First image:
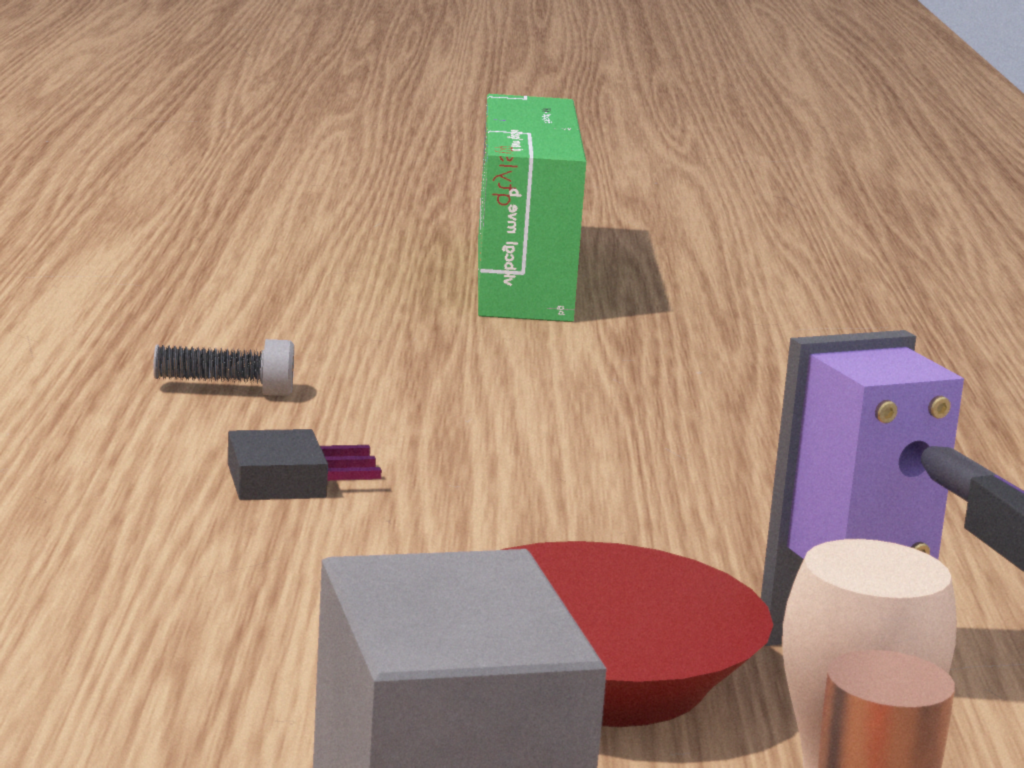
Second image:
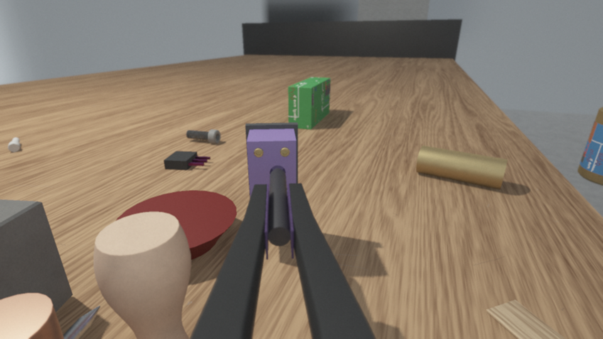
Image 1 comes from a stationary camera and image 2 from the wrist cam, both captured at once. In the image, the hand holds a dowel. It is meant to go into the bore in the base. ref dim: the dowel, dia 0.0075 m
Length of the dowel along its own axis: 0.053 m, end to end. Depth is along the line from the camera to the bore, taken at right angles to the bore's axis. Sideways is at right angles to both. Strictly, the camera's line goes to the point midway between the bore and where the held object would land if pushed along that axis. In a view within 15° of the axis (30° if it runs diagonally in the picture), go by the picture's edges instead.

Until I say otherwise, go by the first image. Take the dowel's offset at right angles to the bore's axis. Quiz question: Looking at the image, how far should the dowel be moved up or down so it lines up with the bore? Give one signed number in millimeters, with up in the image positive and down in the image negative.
-2 mm
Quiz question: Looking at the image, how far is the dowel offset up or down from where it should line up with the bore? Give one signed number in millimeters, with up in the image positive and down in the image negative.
+2 mm
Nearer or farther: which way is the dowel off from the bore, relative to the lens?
Nearer
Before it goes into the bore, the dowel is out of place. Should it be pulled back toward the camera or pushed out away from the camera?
Pushed out
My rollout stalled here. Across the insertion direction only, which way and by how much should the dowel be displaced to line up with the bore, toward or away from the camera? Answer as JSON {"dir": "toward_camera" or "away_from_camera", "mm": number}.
{"dir": "away_from_camera", "mm": 1}
